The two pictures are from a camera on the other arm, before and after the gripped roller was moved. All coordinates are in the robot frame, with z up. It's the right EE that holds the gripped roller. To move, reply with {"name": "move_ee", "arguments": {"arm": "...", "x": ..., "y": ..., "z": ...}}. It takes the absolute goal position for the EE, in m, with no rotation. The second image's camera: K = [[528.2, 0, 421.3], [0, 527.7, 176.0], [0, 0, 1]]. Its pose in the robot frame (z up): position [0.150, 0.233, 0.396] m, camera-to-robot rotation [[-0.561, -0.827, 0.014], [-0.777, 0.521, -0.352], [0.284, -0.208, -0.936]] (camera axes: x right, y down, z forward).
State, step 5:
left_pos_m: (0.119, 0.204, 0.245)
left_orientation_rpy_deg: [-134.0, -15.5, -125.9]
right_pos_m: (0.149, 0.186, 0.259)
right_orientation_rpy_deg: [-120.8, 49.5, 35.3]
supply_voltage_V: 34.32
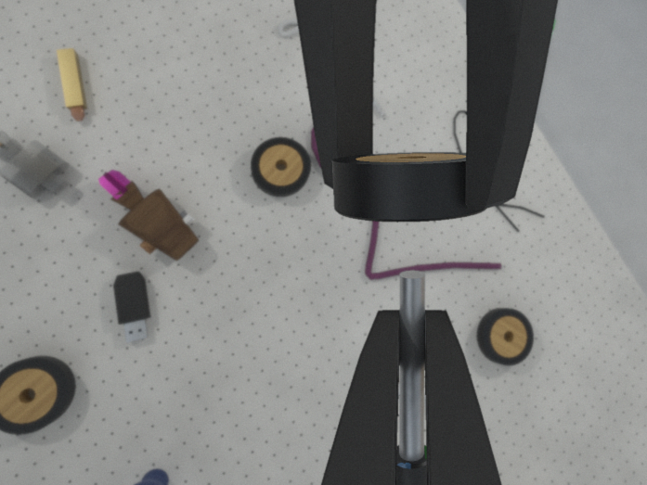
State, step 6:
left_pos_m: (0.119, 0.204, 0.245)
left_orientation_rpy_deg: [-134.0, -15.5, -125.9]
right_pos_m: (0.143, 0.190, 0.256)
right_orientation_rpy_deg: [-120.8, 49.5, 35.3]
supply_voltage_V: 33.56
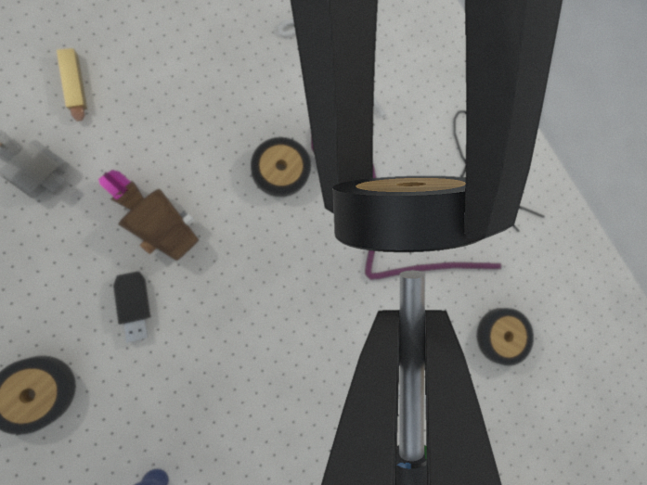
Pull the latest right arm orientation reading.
[-120.8, 49.5, 35.3]
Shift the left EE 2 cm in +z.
{"name": "move_ee", "arguments": {"arm": "left", "x": 0.119, "y": 0.204, "z": 0.265}}
